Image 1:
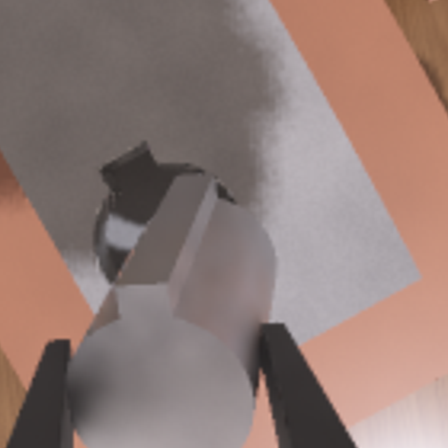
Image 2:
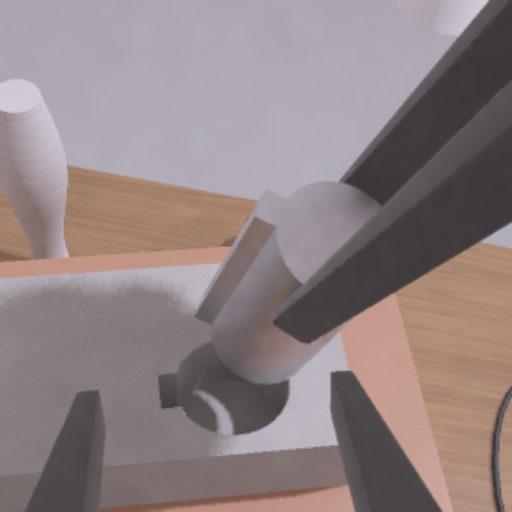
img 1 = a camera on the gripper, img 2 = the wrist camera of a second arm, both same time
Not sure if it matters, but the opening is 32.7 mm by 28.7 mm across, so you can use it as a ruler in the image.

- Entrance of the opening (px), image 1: (169, 238)
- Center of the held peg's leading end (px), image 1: (205, 265)
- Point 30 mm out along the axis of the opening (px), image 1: (160, 245)
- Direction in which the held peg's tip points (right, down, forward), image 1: [0.14, -0.48, 0.87]
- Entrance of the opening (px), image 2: (232, 384)
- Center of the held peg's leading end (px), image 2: (261, 334)
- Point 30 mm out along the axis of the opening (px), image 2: (237, 312)
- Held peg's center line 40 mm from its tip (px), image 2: (322, 261)
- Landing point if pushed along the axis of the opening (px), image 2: (257, 368)
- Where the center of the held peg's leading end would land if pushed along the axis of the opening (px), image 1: (206, 259)
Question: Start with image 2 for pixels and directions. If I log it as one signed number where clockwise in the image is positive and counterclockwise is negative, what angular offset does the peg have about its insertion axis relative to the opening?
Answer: 25°
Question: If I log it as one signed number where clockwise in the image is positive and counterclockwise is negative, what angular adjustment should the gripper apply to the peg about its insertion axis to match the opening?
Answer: -25°
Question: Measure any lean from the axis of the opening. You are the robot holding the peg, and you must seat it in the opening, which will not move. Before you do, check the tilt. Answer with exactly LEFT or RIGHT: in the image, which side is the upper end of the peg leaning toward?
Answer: RIGHT
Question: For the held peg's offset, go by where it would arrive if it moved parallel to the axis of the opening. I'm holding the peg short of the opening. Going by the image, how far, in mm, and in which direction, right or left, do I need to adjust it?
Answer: 6.0 mm, left
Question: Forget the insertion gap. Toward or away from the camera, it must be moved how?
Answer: Toward the camera
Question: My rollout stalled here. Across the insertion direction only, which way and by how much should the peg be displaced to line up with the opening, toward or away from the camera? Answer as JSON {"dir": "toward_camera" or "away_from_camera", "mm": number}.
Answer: {"dir": "toward_camera", "mm": 5.5}
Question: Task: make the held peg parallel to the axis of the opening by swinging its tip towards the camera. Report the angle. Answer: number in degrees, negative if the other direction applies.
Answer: 12
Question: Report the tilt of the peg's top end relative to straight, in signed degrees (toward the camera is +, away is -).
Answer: +12°
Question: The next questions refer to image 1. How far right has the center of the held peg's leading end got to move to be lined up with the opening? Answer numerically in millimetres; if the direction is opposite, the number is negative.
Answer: -7.0
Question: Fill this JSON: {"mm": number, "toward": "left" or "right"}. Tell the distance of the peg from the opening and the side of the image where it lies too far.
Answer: {"mm": 7.0, "toward": "right"}
